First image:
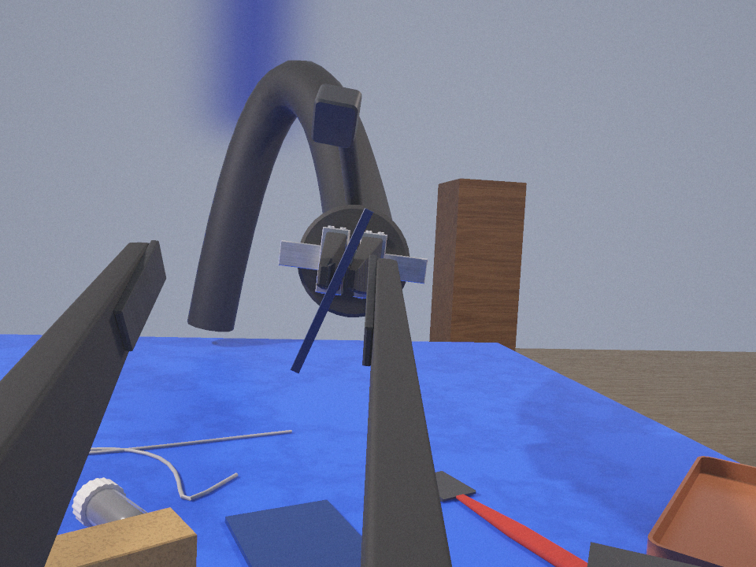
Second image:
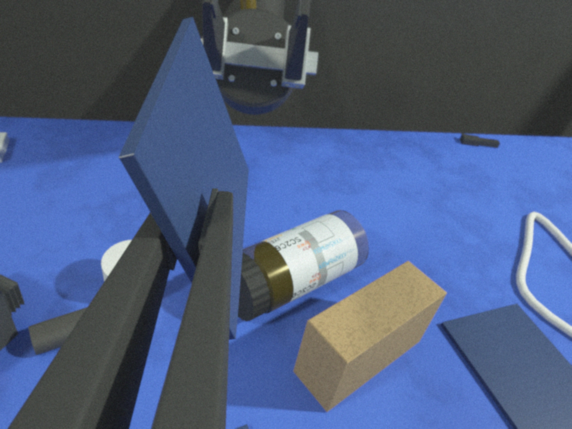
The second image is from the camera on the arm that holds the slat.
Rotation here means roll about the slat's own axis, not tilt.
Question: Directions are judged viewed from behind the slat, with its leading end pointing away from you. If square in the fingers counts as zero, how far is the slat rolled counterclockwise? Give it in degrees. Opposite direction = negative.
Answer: 18

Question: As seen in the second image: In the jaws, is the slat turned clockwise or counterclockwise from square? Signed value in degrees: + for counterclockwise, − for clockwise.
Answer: 18
